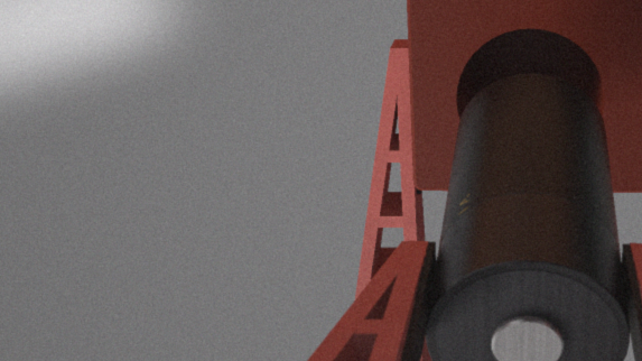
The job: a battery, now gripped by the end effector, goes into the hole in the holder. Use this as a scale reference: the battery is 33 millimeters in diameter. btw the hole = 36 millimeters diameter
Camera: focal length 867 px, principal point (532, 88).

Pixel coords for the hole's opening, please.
(530, 100)

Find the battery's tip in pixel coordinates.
(531, 137)

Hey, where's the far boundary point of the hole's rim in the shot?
(529, 168)

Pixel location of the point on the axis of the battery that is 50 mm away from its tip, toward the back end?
(528, 293)

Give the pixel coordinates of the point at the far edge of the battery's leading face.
(531, 198)

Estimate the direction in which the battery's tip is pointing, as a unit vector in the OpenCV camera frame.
[0.01, -0.49, 0.87]

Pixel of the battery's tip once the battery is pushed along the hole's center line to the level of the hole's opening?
(531, 108)

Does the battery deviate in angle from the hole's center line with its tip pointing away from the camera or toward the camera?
toward

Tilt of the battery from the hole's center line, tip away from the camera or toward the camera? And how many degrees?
toward, 11°

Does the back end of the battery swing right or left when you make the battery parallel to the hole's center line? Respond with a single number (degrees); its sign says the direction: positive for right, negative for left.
0

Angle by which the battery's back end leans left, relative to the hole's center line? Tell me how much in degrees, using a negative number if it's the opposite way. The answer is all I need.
0

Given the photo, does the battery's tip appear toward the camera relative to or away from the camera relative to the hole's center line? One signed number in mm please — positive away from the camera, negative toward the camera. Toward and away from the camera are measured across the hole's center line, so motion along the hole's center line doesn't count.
2

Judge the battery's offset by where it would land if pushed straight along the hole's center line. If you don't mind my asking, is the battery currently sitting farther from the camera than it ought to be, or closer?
farther
